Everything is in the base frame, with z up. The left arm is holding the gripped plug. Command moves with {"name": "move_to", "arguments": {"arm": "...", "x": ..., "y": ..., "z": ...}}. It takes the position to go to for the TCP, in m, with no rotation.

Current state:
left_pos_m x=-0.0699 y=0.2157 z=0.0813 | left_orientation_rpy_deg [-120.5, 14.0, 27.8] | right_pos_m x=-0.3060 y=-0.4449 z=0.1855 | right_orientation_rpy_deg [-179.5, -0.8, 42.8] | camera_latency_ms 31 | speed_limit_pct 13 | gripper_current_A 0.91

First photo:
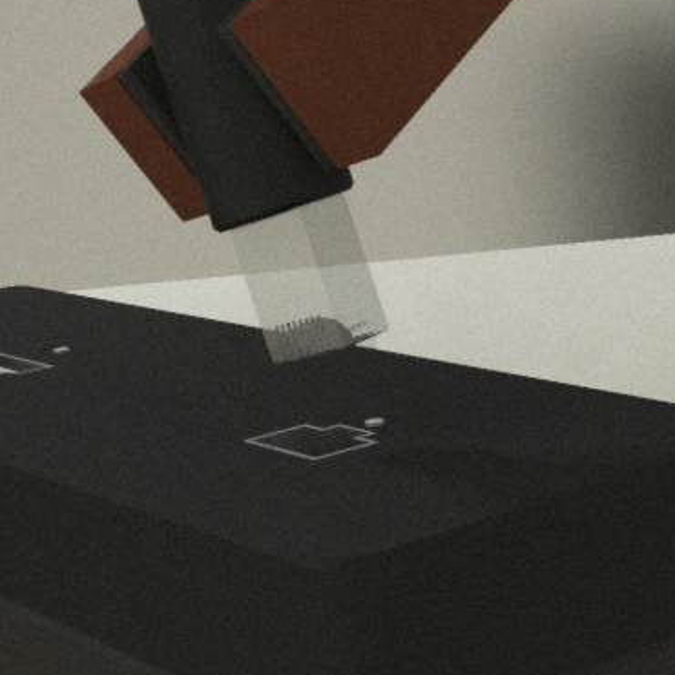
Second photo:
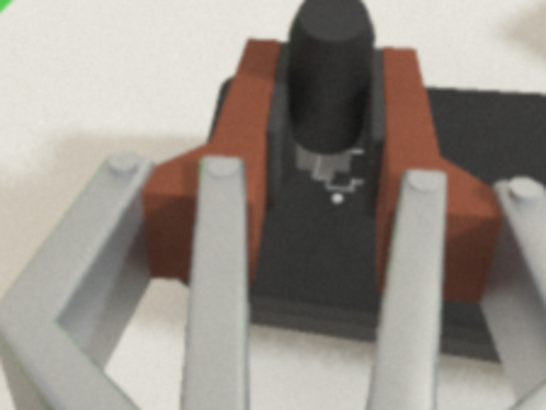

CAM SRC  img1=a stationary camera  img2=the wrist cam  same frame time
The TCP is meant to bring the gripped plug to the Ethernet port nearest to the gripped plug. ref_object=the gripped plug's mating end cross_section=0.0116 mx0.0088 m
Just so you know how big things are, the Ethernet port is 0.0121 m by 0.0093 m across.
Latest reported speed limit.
13%
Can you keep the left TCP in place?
{"name": "move_to", "arguments": {"arm": "left", "x": -0.0699, "y": 0.2157, "z": 0.0813}}
